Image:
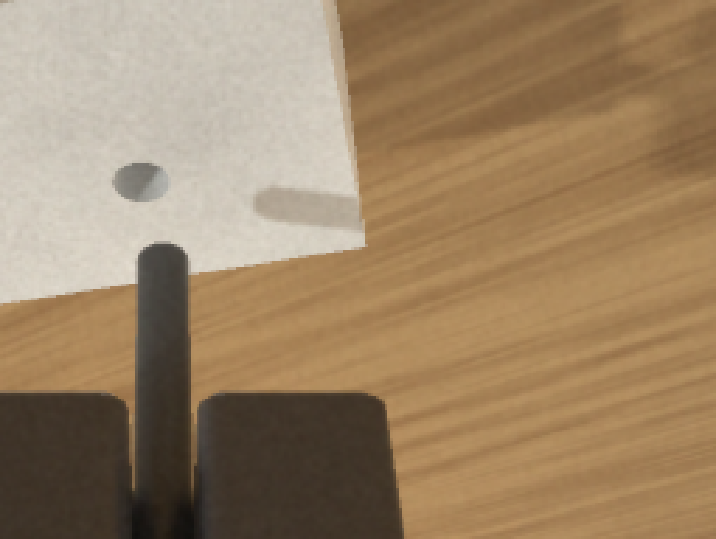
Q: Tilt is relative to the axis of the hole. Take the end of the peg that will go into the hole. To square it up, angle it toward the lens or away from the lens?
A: Toward the lens
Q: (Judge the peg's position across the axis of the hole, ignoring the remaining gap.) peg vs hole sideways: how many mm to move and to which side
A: 2.0 mm, left
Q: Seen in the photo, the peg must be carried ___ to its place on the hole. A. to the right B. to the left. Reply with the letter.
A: B
